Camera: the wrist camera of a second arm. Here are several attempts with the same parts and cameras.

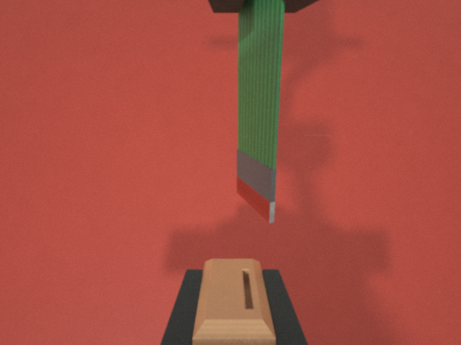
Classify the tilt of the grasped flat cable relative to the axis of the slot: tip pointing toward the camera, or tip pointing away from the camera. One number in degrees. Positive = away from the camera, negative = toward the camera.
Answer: 8

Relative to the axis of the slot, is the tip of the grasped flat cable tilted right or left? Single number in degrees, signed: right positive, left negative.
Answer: 0

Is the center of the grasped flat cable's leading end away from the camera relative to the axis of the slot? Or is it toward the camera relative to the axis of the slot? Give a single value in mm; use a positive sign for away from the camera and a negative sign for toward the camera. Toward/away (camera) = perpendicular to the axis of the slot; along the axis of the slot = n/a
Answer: -8.1

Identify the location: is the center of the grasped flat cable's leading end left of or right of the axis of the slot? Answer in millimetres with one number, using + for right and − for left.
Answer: 0.9

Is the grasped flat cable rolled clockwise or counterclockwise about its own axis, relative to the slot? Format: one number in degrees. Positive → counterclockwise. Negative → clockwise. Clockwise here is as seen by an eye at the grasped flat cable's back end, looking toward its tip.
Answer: 22

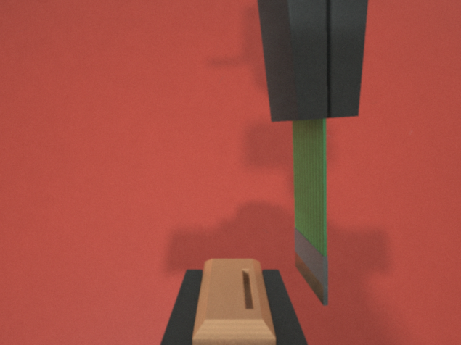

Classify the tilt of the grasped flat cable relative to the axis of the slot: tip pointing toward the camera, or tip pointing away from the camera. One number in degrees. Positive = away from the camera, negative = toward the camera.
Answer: -1

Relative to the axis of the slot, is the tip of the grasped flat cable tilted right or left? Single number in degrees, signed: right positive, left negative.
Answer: 4

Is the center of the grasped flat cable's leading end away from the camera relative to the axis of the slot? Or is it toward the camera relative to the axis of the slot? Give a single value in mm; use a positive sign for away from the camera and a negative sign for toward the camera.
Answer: -5.4

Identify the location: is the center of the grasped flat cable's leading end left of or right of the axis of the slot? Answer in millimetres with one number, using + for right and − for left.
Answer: 14.0

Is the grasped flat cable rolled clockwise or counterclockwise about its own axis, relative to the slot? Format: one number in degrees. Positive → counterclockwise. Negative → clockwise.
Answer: 7

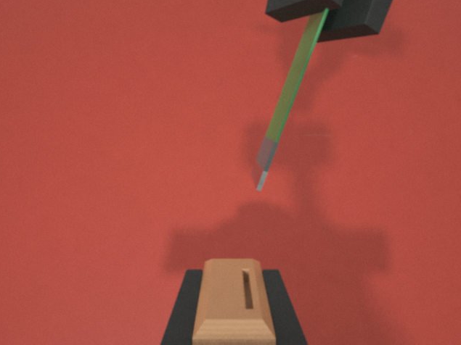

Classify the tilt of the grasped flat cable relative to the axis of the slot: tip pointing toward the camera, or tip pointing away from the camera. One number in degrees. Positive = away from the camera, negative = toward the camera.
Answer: -2

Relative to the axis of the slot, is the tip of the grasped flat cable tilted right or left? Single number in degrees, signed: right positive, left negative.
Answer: -19

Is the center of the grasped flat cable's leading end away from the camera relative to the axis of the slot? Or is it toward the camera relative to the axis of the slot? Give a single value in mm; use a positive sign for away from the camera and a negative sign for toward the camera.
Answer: -1.1

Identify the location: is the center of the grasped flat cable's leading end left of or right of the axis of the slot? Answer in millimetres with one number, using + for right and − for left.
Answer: 1.3

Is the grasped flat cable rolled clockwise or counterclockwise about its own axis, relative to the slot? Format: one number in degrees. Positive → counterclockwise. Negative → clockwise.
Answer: 0

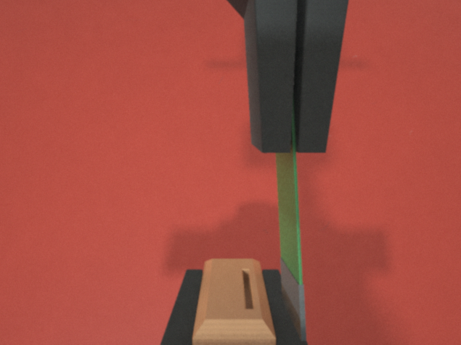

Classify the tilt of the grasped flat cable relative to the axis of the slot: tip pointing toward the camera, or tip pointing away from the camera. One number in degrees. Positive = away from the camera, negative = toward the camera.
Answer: -10

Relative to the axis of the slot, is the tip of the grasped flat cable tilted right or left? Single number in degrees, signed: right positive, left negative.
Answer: 5

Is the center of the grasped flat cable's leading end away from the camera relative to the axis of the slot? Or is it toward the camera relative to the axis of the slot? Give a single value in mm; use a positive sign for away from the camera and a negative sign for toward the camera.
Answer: -10.6

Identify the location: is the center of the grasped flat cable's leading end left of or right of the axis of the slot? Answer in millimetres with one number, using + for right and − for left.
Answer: 10.2

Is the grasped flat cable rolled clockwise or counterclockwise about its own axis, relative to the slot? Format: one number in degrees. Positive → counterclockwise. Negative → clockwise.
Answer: 2

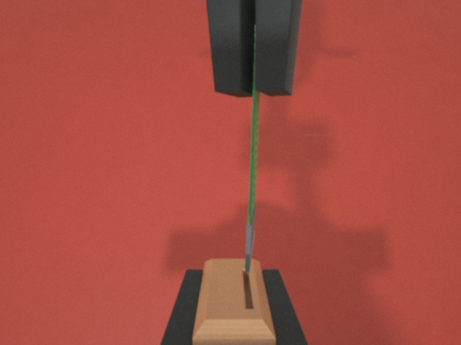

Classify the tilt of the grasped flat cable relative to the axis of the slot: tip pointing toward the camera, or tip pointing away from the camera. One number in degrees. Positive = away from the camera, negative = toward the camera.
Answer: 0

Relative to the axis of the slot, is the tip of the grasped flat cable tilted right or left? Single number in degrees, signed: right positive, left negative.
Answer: -1

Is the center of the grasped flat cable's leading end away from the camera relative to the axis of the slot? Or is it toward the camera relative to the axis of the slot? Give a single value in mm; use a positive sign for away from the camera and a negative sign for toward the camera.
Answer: -4.5

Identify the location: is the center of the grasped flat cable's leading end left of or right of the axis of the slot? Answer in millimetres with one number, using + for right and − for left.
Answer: 0.5

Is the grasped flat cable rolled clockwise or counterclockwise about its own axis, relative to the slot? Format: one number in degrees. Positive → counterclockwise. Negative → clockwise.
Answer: -9

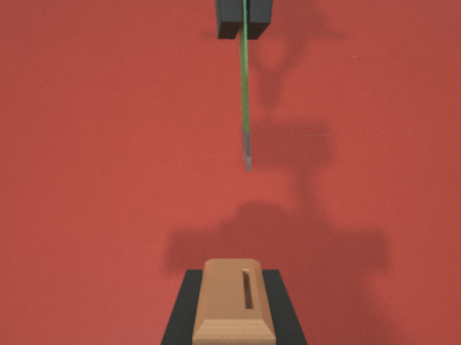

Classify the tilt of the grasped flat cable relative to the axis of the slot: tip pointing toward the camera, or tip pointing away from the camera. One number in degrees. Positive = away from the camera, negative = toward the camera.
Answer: 5

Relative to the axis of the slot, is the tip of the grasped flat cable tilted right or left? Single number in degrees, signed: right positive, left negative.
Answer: 2

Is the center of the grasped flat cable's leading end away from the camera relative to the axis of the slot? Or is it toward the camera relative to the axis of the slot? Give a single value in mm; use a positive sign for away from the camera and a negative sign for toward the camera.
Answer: 16.6

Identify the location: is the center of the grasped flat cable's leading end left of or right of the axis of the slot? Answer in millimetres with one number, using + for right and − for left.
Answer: -0.8

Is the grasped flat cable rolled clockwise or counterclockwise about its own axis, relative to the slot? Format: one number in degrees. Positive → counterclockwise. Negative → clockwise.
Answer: 2

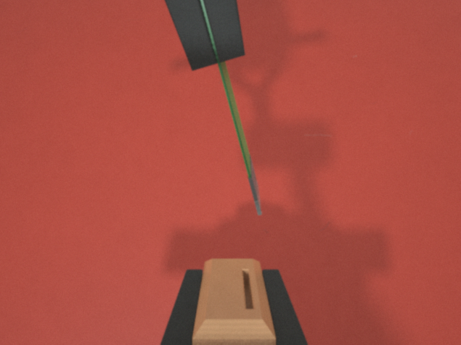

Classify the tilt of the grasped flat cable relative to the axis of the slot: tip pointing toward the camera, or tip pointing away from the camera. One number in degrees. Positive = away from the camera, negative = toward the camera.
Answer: 13

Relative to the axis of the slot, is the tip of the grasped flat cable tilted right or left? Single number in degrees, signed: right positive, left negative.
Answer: 14

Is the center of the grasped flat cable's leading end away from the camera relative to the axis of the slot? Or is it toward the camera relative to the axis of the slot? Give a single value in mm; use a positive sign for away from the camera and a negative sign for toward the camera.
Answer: 7.7

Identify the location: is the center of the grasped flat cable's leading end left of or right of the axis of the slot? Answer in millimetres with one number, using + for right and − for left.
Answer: 2.3

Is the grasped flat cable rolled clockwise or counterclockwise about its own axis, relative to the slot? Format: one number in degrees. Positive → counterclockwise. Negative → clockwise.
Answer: -4

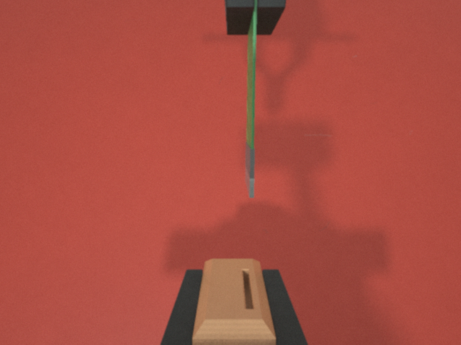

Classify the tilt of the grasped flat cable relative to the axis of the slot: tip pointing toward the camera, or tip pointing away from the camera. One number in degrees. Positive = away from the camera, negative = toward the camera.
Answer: 0

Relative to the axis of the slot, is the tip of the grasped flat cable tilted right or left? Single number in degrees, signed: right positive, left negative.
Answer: 0

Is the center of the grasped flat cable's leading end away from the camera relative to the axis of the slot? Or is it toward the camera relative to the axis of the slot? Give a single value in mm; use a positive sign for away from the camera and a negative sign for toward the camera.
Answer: 0.0

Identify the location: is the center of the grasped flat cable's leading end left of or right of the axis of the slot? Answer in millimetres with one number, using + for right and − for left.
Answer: 0.0

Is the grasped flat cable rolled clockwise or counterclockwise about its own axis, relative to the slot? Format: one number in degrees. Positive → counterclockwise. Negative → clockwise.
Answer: 0
